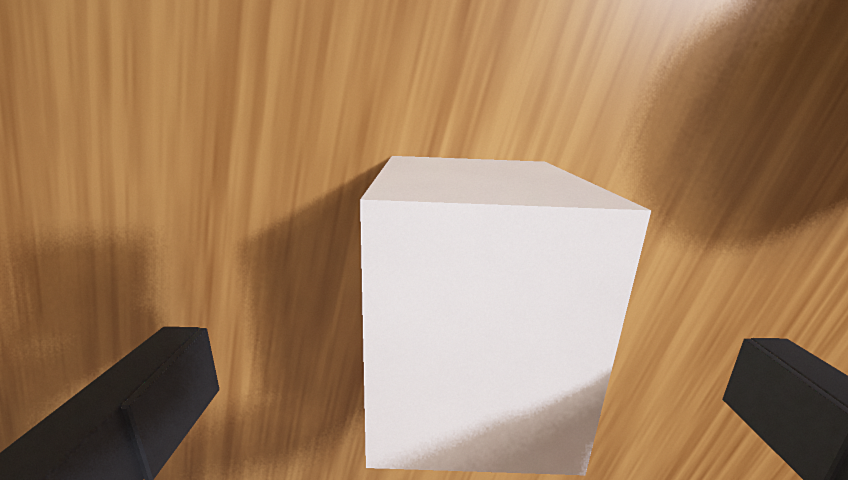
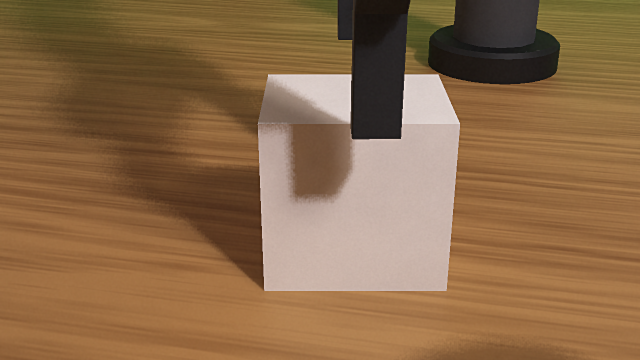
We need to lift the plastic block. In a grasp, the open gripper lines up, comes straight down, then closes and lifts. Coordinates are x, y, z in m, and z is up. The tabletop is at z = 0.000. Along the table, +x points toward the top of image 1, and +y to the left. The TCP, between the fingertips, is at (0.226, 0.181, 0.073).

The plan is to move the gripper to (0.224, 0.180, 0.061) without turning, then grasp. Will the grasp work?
Yes

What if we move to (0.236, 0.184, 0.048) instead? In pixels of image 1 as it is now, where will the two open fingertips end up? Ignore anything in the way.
(248, 265) and (653, 272)

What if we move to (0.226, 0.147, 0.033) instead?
(399, 274) and (742, 281)

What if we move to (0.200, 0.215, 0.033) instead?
(194, 346) and (510, 352)

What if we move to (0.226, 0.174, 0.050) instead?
(290, 301) and (688, 309)
